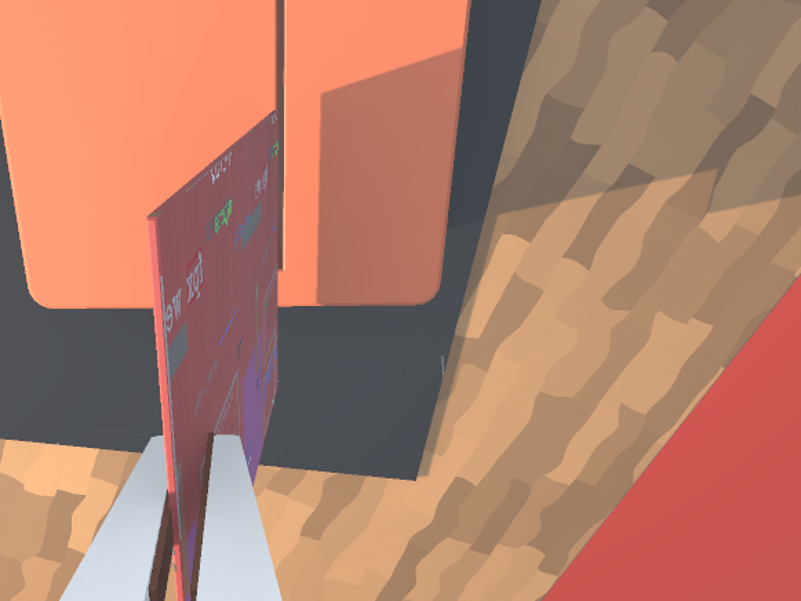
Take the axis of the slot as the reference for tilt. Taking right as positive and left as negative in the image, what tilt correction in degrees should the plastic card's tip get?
-8°
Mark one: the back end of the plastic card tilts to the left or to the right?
left
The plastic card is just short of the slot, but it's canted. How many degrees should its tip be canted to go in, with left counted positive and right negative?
+8°
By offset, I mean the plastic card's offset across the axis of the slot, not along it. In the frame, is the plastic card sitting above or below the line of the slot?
Below
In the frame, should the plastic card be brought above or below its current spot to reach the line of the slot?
Above
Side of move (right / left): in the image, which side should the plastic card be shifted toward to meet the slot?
Right
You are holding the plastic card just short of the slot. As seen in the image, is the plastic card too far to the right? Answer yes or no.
No
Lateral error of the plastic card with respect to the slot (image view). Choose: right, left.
Left
